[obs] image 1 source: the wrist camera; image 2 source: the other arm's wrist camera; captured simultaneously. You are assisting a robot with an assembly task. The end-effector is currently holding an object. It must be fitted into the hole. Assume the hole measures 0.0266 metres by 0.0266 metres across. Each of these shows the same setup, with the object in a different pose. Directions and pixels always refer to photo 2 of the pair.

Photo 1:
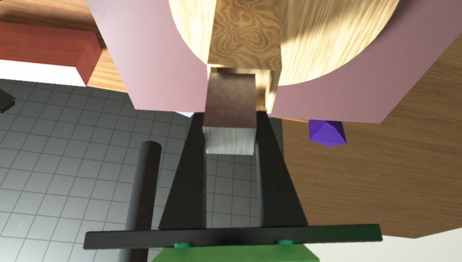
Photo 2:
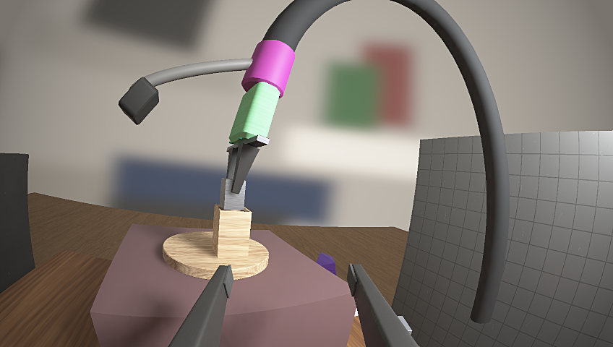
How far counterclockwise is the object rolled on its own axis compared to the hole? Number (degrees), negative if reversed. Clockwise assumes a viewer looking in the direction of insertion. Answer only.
2
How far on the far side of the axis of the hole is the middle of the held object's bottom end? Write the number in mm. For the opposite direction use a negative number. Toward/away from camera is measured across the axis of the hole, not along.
-5.4
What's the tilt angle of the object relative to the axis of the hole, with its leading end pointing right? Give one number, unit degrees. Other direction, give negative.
1
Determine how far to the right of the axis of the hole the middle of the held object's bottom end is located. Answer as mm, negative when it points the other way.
-1.2
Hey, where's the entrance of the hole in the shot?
(232, 208)
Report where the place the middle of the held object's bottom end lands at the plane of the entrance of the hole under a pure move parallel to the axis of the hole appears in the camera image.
(231, 209)

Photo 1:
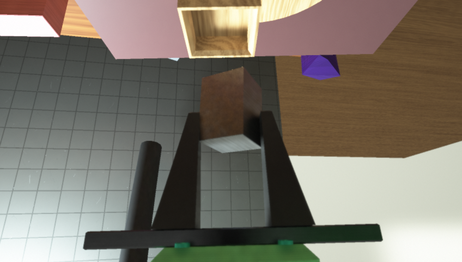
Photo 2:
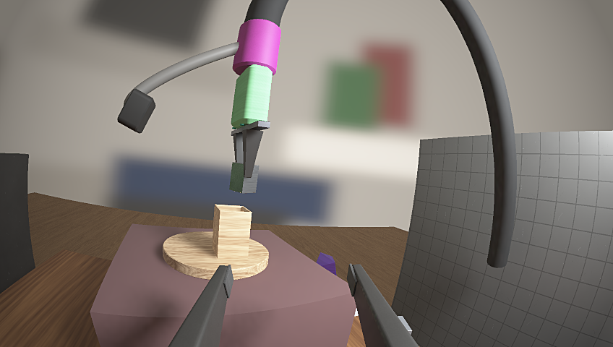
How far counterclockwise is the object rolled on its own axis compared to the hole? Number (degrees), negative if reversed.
28
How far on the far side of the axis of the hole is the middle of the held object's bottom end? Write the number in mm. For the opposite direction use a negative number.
7.8
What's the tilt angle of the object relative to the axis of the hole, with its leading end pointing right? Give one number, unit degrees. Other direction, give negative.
0
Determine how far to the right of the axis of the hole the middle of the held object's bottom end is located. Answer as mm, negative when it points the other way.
9.1
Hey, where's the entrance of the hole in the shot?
(232, 208)
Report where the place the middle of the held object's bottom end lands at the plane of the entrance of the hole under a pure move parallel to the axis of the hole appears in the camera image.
(240, 207)

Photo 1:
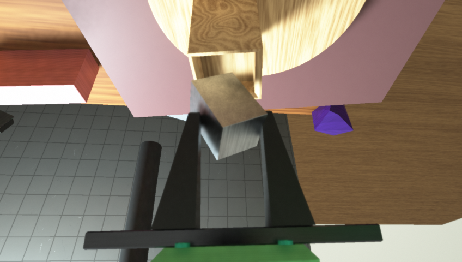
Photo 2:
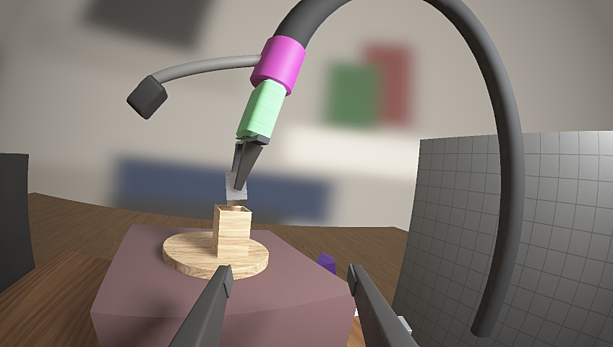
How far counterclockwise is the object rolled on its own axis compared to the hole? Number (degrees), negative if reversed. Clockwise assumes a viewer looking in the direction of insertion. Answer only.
-14
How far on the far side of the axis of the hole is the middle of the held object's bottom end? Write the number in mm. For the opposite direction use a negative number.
-8.1
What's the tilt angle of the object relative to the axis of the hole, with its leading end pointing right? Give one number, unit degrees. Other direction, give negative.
9
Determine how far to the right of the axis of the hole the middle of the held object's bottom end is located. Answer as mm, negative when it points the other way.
4.2
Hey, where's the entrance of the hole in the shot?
(232, 208)
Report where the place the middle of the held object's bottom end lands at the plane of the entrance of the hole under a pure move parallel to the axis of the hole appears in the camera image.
(236, 210)

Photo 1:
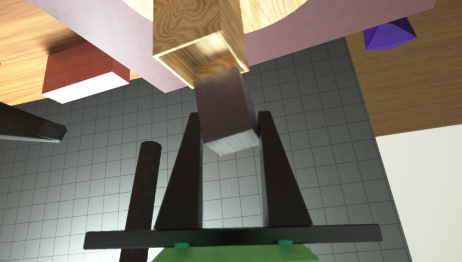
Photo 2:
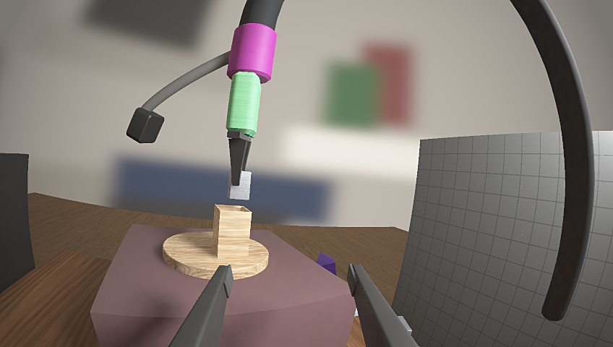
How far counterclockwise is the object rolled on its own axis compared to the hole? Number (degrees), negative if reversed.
-5
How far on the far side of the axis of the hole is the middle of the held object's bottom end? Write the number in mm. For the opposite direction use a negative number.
6.9
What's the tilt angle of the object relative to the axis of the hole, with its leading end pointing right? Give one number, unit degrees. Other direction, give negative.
2
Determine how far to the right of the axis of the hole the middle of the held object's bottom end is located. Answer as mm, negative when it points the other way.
4.9
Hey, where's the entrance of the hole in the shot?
(232, 208)
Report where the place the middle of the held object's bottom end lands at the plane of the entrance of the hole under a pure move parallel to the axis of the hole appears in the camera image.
(237, 207)
